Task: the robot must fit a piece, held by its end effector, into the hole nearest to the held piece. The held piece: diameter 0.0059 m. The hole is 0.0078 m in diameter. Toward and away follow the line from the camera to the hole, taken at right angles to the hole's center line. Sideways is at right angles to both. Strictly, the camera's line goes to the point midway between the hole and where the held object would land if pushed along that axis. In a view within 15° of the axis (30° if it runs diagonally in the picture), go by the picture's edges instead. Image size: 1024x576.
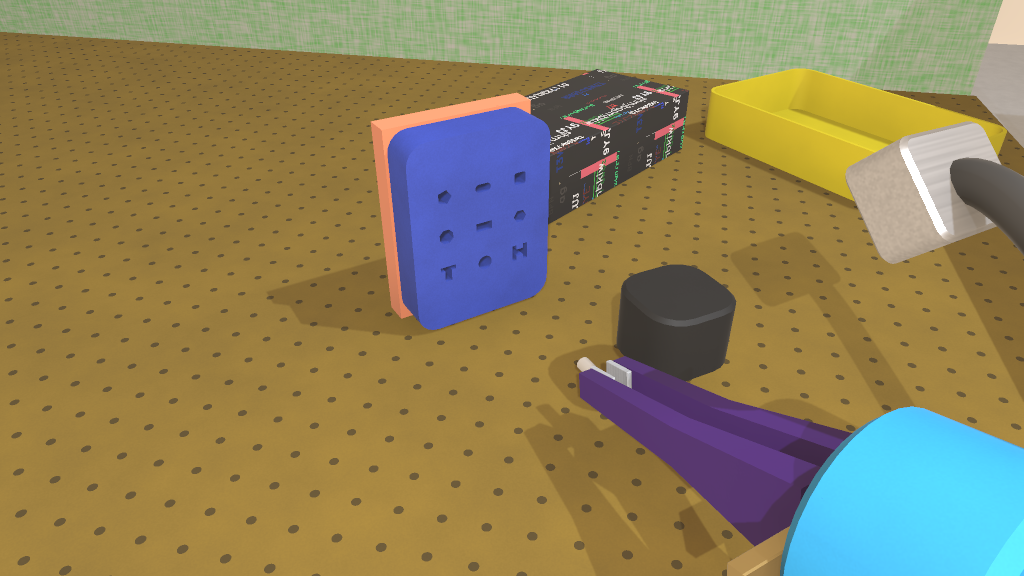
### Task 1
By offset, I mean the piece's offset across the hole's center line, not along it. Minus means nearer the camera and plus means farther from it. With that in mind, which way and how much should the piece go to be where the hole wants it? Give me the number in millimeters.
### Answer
-3.6 mm
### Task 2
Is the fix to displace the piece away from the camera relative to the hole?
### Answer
No
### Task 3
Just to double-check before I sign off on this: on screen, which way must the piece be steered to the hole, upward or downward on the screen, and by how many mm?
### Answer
Upward, 4.6 mm
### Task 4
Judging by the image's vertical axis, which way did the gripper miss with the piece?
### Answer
Down
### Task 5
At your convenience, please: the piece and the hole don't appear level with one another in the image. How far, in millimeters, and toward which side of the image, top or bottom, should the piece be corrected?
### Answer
Toward the top, 4.6 mm
